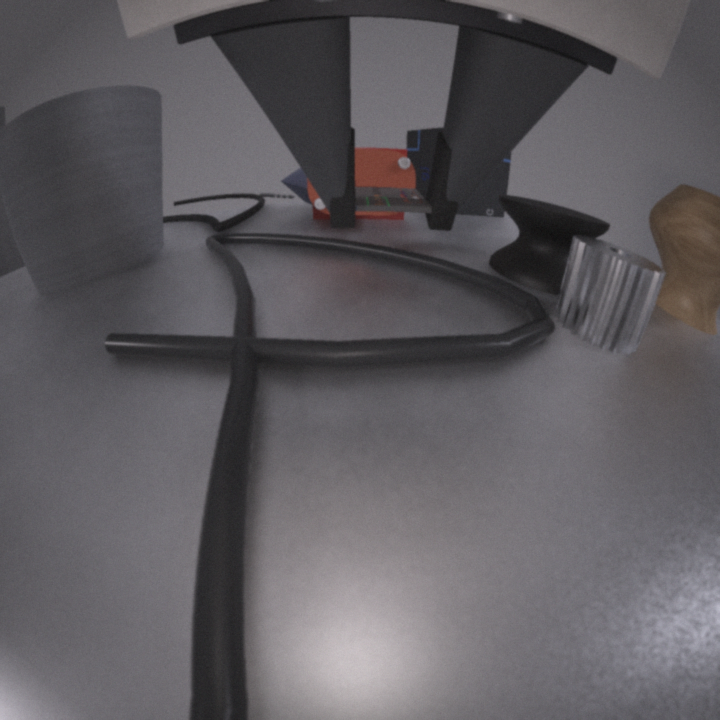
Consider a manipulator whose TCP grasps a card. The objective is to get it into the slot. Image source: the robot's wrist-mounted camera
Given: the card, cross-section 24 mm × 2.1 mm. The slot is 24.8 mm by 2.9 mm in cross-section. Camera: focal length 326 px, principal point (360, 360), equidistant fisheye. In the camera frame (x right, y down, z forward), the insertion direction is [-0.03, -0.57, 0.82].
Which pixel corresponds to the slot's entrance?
(368, 189)
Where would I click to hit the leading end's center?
(385, 189)
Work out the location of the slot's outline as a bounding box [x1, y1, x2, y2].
[339, 186, 396, 193]
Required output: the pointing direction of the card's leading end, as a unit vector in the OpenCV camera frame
[-0.01, -0.65, 0.76]
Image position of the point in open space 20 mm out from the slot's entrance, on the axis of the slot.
(371, 194)
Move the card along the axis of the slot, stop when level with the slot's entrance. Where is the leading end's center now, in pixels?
(382, 187)
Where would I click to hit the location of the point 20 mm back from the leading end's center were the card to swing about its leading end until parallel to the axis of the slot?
(391, 194)
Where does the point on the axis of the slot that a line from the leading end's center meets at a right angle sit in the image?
(369, 192)
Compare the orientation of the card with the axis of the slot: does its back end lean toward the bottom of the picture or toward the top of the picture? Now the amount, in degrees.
down, 6°
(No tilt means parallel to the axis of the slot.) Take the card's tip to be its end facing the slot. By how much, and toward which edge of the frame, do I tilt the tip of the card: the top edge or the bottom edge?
6° toward the bottom edge
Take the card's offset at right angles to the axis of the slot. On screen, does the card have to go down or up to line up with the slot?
Down
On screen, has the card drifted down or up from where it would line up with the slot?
Up
